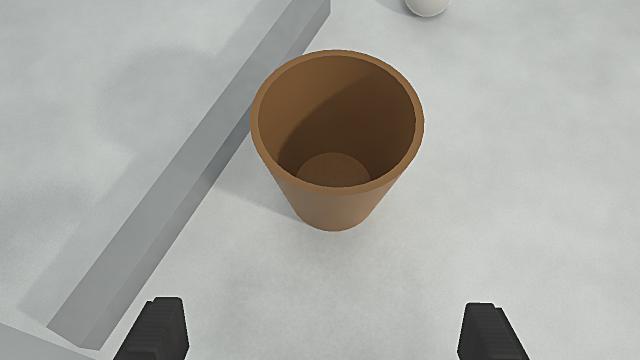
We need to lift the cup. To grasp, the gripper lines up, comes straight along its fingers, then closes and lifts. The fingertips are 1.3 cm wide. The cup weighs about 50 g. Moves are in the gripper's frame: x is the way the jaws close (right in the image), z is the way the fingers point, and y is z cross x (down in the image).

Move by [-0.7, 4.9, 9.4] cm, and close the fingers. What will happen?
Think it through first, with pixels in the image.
Open fingertips: [241, 264] and [377, 266]
Their height above the table: 1.4 cm
Way in: clear.
Between the pads: nothing. They close 2.1 cm to the side of it.
Answer: The fingers miss it, and close on air.

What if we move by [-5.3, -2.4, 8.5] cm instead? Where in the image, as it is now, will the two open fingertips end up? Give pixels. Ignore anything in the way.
[114, 126] and [278, 128]
